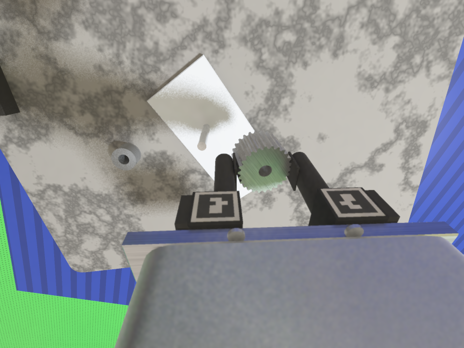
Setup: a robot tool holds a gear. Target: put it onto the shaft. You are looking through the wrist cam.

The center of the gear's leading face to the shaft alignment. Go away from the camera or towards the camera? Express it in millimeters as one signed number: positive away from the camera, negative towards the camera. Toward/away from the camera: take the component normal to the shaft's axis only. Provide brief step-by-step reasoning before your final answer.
Leading end at (255, 153), shaft at (201, 146)
Gap along the axis ≈ 12.4 mm
Pushed straight on, it lands at (253, 146)
Its miss has a component of 3.7 px away from the camera
Scale that way ≈ 1.55 px/mm
Offset = 3.7 / 1.55 = 2.4 mm
Answer: -2.4
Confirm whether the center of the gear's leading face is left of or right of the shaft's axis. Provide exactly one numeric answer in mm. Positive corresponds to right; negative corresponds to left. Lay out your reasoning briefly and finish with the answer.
Leading end at (255, 153), shaft at (201, 146)
Gap along the axis ≈ 12.4 mm
Pushed straight on, it lands at (253, 146)
Its miss has a component of 51.2 px right
Scale that way ≈ 1.63 px/mm
Offset = 51.2 / 1.63 = 31.4 mm
Answer: 31.4
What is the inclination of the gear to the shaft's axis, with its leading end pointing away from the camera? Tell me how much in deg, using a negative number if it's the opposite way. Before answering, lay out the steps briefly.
Leading end at (255, 153)
10 mm back along its center line: (260, 162)
If it were straight, that would be at (258, 159)
The difference has a component of 3.2 px away from the camera
At about 1.74 px/mm, that's 3.2 / 1.74 = 1.8 mm
Its tail end leans asin(1.8 / 10) = 10° that way, so its leading end points towards the camera
Answer: -10
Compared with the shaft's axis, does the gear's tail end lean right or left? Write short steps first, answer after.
Leading end at (255, 153)
10 mm back along its center line: (260, 162)
If it were straight, that would be at (258, 159)
The difference has a component of 2.3 px right
At about 1.88 px/mm, that's 2.3 / 1.88 = 1.2 mm
Its tail end leans asin(1.2 / 10) = 7° that way, so its leading end points left
Answer: Right
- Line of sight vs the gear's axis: 35°
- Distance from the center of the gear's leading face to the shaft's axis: 31.6 mm
